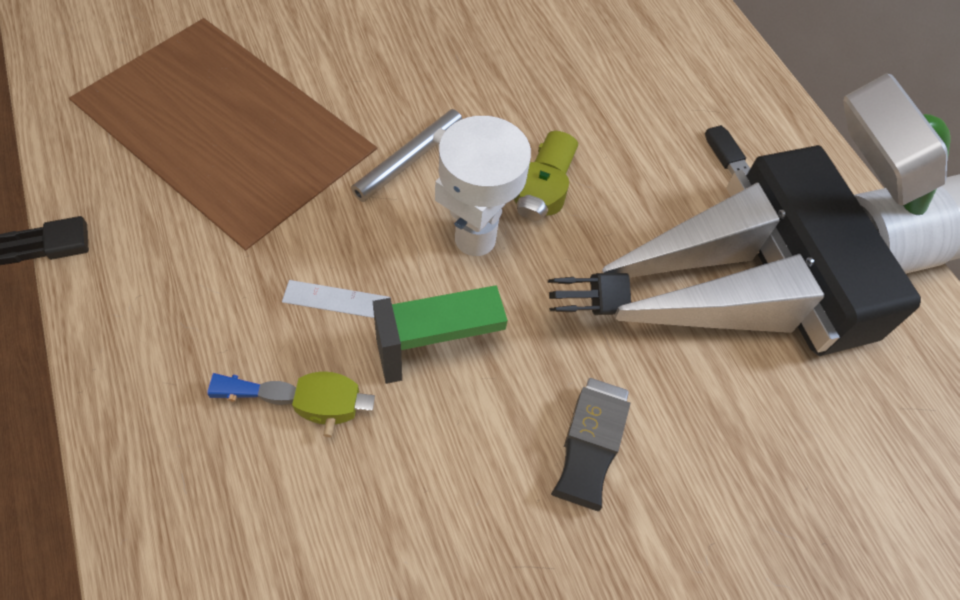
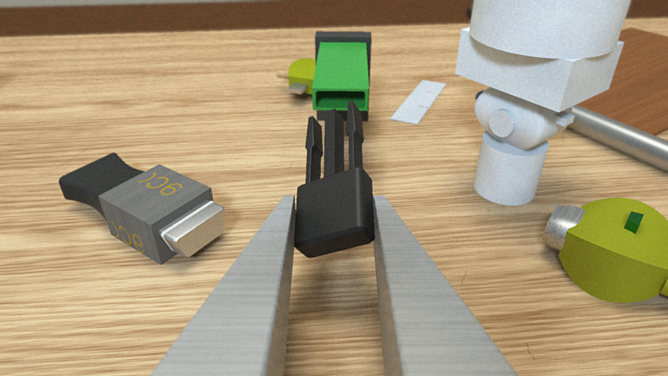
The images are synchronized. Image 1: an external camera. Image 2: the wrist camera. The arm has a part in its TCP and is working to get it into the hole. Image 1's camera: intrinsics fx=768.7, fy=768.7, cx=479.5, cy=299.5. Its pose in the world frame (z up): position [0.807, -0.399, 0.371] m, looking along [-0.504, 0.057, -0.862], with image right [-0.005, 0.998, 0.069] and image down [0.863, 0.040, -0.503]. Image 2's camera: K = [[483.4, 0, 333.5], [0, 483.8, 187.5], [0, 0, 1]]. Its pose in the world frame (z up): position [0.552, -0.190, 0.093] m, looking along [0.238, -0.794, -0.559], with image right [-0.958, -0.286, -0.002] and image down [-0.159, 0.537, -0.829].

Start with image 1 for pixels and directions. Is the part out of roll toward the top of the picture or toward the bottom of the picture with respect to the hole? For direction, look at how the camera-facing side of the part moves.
Down

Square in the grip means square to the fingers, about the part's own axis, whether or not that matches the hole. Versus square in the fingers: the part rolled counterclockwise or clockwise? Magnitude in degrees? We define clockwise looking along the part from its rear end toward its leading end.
Counterclockwise, 28°

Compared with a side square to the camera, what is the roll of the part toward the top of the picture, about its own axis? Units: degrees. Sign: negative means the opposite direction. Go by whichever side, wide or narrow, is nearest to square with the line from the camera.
5

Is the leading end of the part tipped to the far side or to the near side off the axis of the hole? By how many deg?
Near side, 19°

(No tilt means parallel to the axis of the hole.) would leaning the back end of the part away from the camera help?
no

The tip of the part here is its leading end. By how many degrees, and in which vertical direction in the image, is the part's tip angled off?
8° up

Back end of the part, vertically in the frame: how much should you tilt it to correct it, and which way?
8°, up

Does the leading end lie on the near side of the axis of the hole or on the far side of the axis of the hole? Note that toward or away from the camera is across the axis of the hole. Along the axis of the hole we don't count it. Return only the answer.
Near side

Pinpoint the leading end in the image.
[551, 294]

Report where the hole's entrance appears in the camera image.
[501, 307]

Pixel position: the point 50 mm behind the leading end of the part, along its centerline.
[624, 293]

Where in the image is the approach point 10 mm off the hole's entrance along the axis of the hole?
[519, 303]

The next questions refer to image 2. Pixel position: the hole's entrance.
[340, 99]

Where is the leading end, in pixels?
[334, 115]

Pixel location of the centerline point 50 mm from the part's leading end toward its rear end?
[333, 241]

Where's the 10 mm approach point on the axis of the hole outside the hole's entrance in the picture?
[339, 110]

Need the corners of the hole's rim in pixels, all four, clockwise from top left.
[315, 90], [365, 91], [364, 108], [315, 107]

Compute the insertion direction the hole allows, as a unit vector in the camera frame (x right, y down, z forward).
[0.03, -0.56, 0.83]

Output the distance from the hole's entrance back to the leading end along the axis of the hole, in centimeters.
2.70 cm

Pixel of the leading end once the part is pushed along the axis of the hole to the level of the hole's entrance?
[336, 85]

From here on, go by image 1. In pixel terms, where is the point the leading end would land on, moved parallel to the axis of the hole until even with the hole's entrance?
[503, 304]

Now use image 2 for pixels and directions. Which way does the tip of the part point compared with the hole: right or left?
Left

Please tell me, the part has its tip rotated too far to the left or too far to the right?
Too far to the left.
